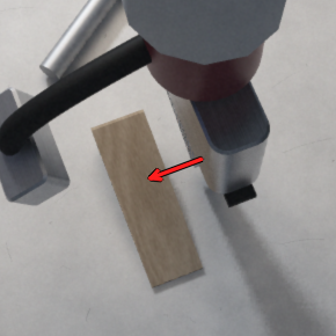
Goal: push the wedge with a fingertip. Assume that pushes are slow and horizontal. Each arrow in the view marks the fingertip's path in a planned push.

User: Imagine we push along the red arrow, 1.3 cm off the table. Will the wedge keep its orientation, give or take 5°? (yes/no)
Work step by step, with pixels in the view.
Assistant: The push goes from [201, 159] to [150, 178].
In the view, it goes mostly left.
The center of mass is at [140, 181].
The push's line passes through the center of mass.
Pushing left, through the center of mass, slides it with almost no turn.
Answer: yes
